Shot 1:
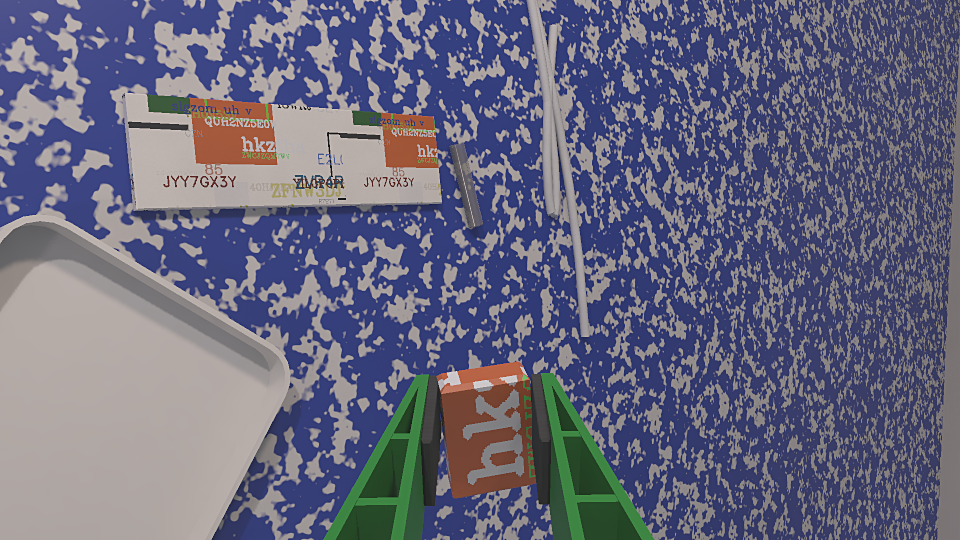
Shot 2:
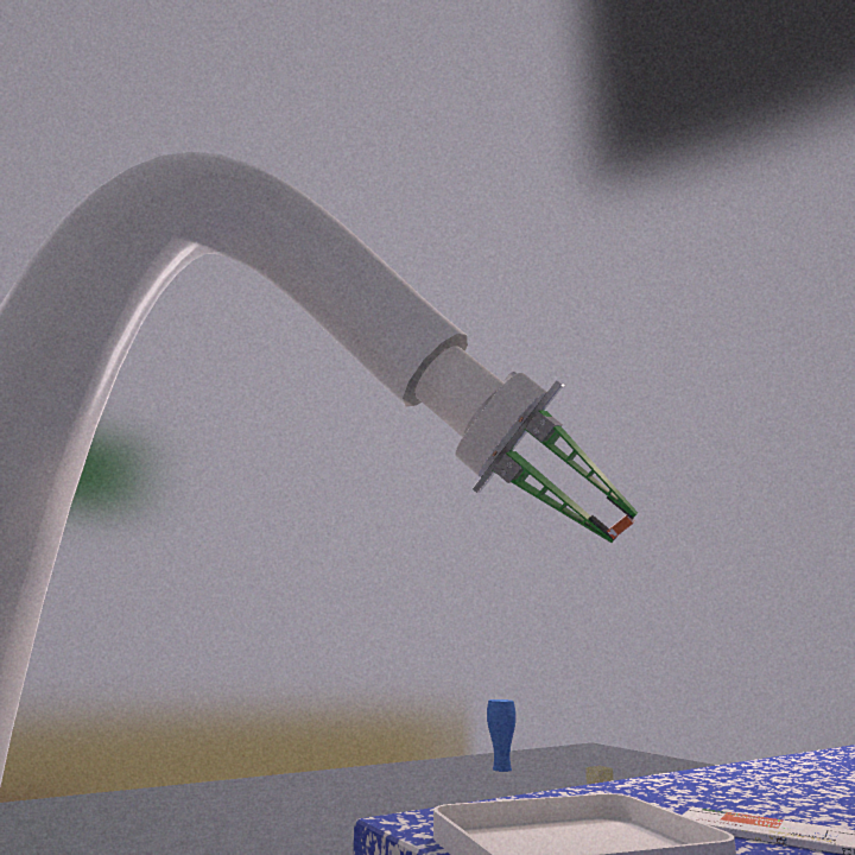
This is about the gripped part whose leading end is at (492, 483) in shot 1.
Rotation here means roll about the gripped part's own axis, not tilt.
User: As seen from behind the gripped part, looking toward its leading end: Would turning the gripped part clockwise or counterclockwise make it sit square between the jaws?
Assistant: clockwise
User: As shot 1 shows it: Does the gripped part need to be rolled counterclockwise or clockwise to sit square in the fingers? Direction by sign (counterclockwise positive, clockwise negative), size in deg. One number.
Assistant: -10.1
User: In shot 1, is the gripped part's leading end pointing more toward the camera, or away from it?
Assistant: away
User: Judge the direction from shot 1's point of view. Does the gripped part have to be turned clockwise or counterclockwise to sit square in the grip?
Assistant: clockwise
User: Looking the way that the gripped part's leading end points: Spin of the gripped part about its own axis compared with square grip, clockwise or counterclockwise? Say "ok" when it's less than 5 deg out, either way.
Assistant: counterclockwise
